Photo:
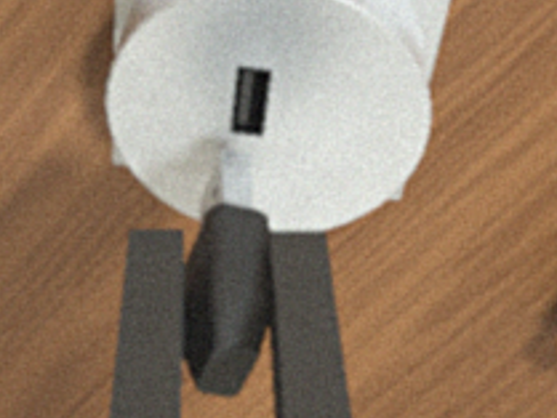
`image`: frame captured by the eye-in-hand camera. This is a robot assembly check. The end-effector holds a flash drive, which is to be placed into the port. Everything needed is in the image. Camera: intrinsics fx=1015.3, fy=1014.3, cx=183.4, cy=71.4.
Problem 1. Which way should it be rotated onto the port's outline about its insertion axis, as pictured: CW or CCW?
CCW

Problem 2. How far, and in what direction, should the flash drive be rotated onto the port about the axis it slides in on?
12.8 degrees counterclockwise

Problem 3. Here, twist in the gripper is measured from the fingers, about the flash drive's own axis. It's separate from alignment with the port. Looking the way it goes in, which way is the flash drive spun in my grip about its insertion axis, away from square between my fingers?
Clockwise

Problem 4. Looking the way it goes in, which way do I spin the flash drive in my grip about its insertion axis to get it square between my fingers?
Counterclockwise

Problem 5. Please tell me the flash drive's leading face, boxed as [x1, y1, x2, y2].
[198, 147, 252, 208]

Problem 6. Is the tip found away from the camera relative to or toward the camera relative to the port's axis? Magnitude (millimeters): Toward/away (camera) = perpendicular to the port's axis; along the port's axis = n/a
9.6 mm away

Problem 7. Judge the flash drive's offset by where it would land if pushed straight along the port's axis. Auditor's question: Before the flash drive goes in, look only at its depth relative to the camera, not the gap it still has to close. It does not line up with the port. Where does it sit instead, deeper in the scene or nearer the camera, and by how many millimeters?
Deeper in the scene, 9.6 mm

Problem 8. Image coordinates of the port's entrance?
(250, 102)

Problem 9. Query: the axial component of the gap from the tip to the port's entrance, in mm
6.5

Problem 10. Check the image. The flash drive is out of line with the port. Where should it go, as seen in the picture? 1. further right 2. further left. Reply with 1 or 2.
1

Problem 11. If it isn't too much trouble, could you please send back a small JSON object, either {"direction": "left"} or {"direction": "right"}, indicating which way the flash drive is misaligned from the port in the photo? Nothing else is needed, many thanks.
{"direction": "left"}

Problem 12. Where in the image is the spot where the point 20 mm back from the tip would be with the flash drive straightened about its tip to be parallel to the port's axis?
(210, 279)

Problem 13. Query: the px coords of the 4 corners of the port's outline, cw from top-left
(236, 65), (272, 69), (263, 137), (229, 133)

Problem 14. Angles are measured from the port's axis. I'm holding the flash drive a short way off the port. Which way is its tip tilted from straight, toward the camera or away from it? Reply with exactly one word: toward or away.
toward

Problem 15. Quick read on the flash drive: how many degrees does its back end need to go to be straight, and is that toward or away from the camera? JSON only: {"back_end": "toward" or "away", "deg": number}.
{"back_end": "toward", "deg": 3.4}

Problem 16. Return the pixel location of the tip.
(225, 178)

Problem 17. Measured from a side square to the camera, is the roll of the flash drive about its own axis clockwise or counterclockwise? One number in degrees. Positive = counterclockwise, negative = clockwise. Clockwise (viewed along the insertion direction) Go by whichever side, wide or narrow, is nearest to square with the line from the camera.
-17.6

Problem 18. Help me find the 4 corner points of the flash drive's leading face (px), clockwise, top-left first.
(222, 147), (252, 153), (227, 208), (198, 201)

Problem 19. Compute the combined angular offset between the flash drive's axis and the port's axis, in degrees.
7.0
